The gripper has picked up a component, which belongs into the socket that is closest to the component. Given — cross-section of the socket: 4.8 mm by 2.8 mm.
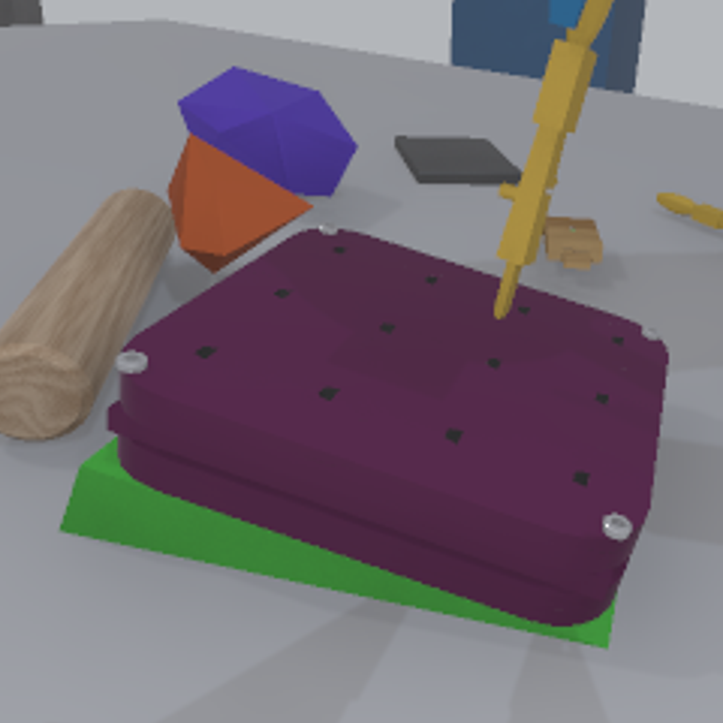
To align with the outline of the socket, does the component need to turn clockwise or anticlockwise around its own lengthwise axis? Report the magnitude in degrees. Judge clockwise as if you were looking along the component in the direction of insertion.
Hard to tell from this view: probably between 5.0° clockwise and 66.0° anticlockwise. I'd look again from closer, or from another side.
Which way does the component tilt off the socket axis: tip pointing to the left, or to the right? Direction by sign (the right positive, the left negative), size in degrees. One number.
-1.2
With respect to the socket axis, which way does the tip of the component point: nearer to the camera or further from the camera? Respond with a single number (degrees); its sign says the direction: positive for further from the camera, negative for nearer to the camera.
-10.8
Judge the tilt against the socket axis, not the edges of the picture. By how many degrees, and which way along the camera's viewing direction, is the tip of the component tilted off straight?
10.8° toward the camera
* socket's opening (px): (493, 362)
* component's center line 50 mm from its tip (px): (566, 83)
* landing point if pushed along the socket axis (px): (486, 365)
